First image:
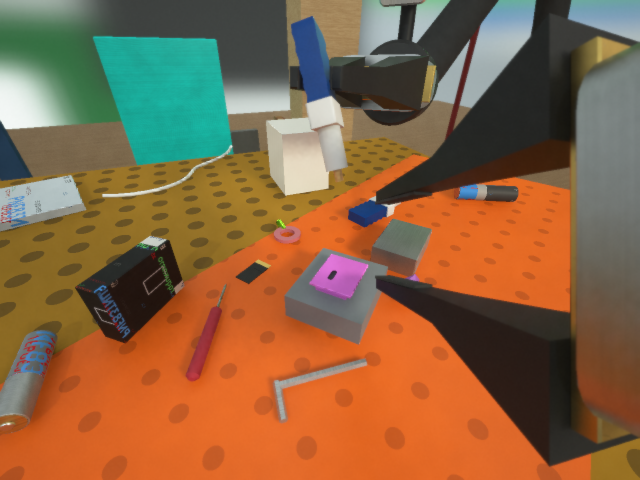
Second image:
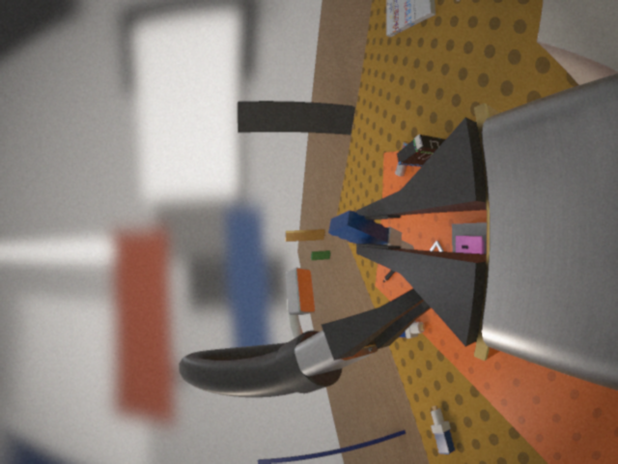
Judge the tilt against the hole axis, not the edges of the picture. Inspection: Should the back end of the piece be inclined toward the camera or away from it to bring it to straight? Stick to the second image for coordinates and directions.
The back end should be inclined 16° away from the camera.

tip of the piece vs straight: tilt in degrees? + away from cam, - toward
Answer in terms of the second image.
+16°

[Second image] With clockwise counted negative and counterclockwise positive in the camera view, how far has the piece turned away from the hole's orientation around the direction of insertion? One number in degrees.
+15°

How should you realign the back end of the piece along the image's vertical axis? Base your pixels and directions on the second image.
Tilt it down

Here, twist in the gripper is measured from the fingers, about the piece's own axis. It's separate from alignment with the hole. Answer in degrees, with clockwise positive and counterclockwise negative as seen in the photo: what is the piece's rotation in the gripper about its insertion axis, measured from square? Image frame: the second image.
-13°

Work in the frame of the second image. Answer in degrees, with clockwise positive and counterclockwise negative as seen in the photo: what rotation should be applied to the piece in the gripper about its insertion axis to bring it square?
+13°

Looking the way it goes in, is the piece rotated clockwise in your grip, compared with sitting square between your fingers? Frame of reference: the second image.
No

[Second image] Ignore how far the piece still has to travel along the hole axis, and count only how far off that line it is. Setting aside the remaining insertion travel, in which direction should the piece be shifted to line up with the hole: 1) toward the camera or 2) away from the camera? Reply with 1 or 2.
2

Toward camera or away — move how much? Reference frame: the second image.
1.6 mm away from the camera.

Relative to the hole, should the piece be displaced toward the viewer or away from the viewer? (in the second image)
Away from the viewer
